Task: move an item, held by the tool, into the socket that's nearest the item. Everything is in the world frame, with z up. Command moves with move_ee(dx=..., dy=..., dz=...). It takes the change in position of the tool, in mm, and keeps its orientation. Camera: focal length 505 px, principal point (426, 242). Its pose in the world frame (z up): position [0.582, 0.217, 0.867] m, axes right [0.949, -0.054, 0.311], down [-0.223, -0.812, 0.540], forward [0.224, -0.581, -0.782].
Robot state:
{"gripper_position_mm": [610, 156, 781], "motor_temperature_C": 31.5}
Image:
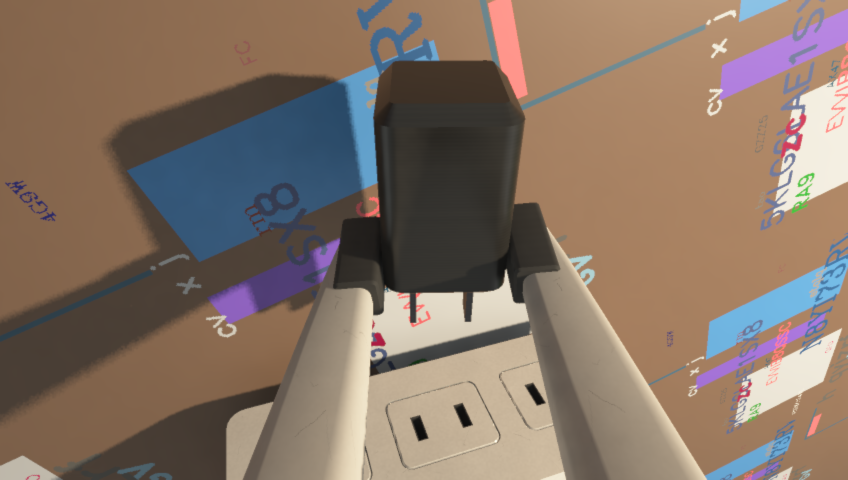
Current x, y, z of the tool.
[610, 156, 781]
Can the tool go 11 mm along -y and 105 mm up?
move_ee(dx=0, dy=-11, dz=105)
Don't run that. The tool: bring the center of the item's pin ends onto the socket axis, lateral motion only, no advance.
move_ee(dx=-1, dy=0, dz=3)
